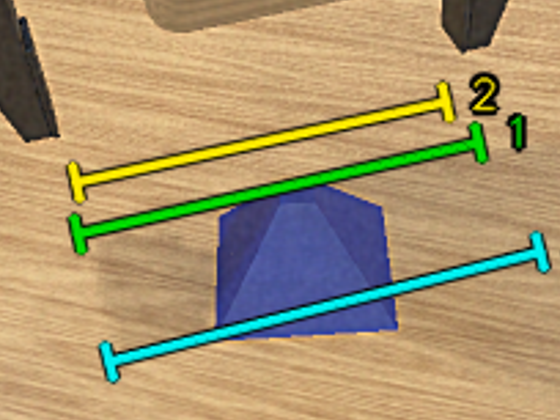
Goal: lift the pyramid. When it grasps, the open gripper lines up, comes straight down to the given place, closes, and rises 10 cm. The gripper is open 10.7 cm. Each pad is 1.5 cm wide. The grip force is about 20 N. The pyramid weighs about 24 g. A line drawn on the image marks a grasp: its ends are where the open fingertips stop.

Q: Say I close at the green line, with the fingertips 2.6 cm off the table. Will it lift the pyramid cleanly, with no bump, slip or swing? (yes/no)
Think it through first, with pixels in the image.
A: Open fingertips: [77, 234] and [478, 142]
Way in: clear.
The fingers overlap it by 0.2 cm from their tips.
They meet a corner or a slope.
That's too steep for friction to hold.
Answer: no
